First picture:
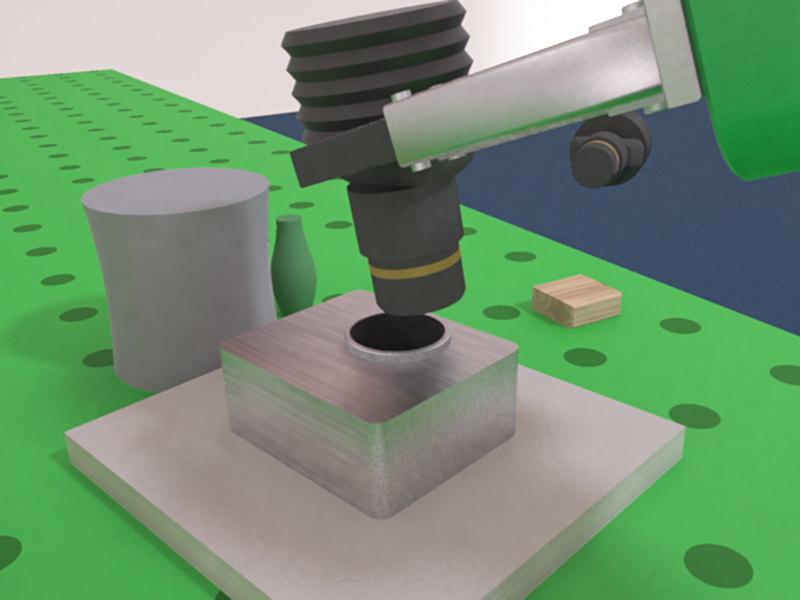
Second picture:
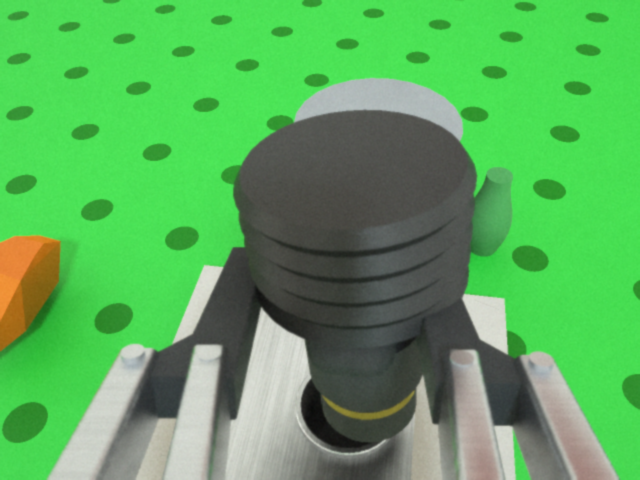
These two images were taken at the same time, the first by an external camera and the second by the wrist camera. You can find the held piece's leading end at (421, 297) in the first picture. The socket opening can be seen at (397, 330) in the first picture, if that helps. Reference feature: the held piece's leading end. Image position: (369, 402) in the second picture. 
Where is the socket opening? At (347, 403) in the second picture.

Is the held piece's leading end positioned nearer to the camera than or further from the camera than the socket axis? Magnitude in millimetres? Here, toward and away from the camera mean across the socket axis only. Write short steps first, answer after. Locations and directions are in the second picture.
The second picture: leading end at (369, 402), socket at (347, 403)
The first picture: leading end at (421, 297), socket at (397, 330)
Let g be the gap along the axis, d the offset away from the second picture's camera, and s the offset to the right in the second picture
s ≈ 7.0 mm
In the second picture it looks 0.4 mm out along the axis: 0.47 g + 0.88 d - 0.03 s = 0.4
In the first picture it looks 10.4 mm out along the axis: 0.91 g + 0.27 d + 0.32 s = 10.4
Solving: g = 10.4 mm, d = -4.9 mm
Final answer: Nearer, 4.9 mm
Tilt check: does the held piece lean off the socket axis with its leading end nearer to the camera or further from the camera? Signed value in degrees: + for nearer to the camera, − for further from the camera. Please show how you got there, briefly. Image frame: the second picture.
If it were straight, the held piece would be seen about 28° from end-on
It's seen about 36° from end-on
Its rear end leans 36 - 28 = 8° further from the camera, so its leading end points nearer to the camera
Final answer: 8
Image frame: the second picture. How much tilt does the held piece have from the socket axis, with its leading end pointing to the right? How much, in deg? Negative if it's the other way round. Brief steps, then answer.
Leading end at (369, 402)
50 mm back along its center line: (360, 287)
If it were straight, that would be at (375, 306)
The difference has a component of 14.9 px to the left
At about 3.86 px/mm, that's 14.9 / 3.86 = 3.9 mm
Its rear end leans asin(3.9 / 50) = 4° that way, so its leading end points to the right
Final answer: 4
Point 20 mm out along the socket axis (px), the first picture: (395, 273)
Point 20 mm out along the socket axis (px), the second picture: (347, 371)
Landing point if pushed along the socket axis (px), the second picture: (368, 418)
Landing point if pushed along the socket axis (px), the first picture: (422, 326)
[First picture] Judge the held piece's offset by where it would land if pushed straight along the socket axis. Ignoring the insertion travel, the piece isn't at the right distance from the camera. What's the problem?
It's too far from the camera.
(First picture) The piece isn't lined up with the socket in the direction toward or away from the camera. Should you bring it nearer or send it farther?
Nearer
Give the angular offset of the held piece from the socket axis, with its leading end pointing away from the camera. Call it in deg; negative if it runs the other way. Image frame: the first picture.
-1
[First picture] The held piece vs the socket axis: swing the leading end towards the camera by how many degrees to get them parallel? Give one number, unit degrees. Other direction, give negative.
-1
